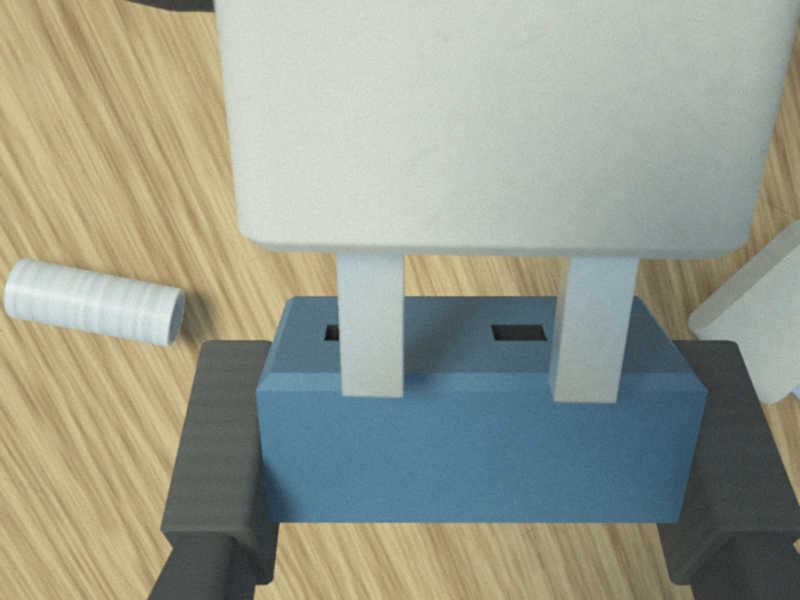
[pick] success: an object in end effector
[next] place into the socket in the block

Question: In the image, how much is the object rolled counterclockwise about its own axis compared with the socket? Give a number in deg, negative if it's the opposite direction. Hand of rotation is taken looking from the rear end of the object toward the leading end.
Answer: -2.7
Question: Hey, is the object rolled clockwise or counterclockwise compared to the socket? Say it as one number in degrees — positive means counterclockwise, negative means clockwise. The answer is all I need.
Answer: -2.7
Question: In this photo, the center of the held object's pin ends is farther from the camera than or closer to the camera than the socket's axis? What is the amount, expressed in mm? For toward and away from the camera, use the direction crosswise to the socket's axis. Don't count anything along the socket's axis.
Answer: 17.6 mm closer
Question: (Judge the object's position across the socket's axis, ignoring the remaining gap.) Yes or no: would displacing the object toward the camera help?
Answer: No
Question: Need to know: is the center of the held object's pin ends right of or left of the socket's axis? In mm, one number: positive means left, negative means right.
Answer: -5.2
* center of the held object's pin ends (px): (476, 392)
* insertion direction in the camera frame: [0.00, 0.90, 0.43]
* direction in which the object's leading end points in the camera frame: [0.00, 0.90, 0.43]
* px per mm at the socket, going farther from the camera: 3.6
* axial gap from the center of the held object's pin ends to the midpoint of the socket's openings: 2.4 mm
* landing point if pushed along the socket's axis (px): (475, 411)
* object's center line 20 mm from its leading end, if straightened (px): (486, 213)
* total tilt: 0.0°
